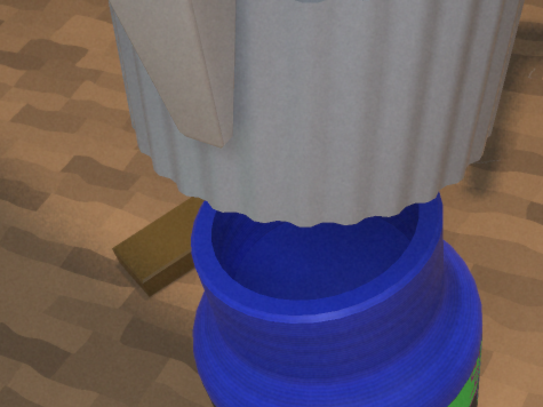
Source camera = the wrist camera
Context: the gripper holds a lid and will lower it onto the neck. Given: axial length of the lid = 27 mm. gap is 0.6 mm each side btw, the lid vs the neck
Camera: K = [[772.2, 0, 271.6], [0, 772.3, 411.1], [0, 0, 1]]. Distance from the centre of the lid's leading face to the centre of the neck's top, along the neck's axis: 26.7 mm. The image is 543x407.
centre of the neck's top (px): (312, 217)
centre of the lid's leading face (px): (311, 104)
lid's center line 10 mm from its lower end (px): (313, 33)
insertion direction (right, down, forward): [0.19, 0.51, 0.84]
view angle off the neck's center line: 46°
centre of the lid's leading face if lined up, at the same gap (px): (286, 82)
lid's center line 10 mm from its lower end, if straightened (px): (299, 37)
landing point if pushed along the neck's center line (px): (334, 239)
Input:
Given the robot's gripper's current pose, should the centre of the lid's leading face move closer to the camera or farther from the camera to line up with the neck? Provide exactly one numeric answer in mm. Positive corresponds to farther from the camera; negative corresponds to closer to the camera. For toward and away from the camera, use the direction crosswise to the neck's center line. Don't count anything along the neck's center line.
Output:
6
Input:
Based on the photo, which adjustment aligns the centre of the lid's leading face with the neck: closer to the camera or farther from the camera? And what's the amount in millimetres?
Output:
farther, 6 mm
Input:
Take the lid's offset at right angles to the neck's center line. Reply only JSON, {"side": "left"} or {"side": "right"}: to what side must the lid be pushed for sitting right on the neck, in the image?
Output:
{"side": "left"}
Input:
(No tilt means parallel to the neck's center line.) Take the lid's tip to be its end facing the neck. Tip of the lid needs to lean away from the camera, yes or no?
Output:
Yes
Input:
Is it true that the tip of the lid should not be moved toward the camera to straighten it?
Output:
Yes
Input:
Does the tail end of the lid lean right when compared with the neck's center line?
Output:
yes
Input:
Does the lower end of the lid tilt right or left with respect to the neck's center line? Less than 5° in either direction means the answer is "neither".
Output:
left
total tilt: 10°
